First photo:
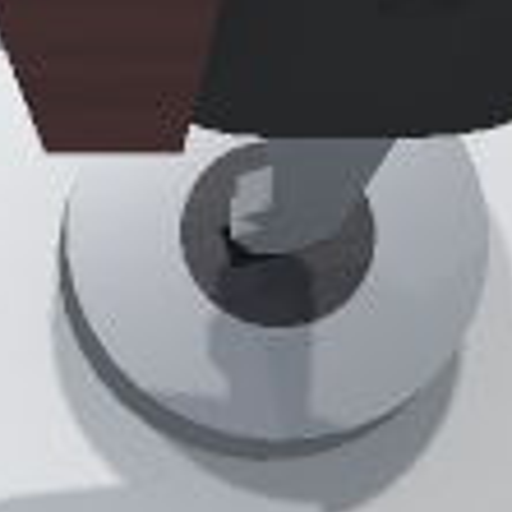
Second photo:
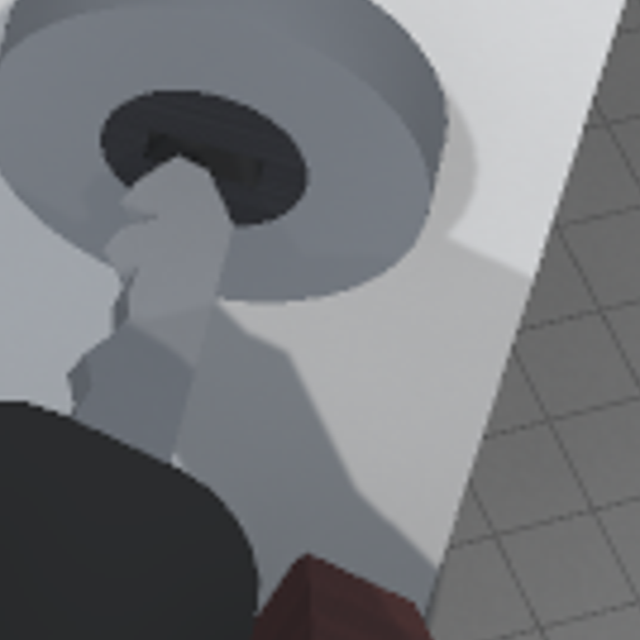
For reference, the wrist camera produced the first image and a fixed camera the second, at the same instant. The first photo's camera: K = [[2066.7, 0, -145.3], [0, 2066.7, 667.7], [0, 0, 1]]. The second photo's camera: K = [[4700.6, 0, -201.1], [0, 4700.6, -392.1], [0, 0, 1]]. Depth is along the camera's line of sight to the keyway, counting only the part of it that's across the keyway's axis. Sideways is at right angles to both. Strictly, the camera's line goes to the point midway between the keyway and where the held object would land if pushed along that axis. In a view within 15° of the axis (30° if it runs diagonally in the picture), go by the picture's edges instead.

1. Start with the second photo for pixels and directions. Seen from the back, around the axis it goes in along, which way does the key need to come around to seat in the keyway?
Counterclockwise

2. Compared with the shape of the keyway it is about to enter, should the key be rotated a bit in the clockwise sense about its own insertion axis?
No
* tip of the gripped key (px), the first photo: [268, 233]
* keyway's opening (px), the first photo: [277, 233]
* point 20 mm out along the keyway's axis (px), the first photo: [345, 116]
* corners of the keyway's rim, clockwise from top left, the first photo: [219, 228], [322, 198], [336, 238], [232, 268]
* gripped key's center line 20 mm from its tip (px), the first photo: [335, 114]
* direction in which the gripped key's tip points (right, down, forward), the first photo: [0.01, 0.13, 0.99]
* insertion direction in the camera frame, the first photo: [0.01, 0.13, 0.99]
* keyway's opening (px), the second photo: [203, 159]
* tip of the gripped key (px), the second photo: [183, 173]
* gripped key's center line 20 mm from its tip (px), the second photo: [110, 437]
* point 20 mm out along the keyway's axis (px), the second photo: [132, 421]
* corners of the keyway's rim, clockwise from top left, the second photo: [149, 129], [264, 160], [257, 188], [143, 157]
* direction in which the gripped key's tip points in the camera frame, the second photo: [0.27, -0.69, 0.67]
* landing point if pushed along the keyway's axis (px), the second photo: [188, 156]
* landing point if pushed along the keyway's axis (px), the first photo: [264, 240]

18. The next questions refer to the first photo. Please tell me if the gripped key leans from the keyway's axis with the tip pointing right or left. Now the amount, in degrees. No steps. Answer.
0°

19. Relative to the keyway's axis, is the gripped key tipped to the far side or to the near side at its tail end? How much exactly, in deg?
0°
